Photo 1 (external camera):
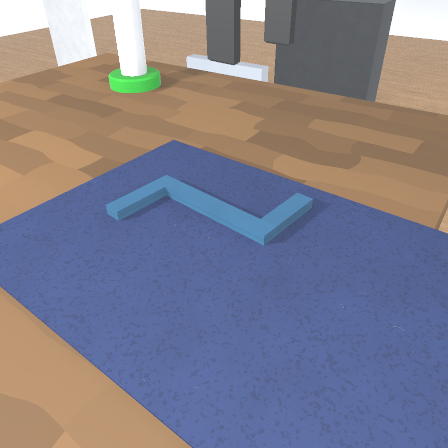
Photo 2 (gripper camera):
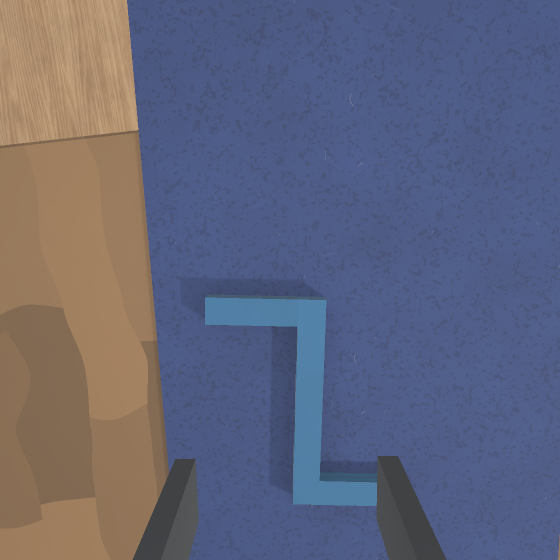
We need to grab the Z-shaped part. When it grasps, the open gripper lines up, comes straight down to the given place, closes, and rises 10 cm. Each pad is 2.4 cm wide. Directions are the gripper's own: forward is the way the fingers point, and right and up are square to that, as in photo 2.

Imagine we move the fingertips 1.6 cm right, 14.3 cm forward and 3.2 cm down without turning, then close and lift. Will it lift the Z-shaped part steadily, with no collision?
Yes.

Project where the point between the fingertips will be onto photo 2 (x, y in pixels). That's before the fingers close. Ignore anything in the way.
[308, 399]

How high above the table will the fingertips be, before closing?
0.6 cm
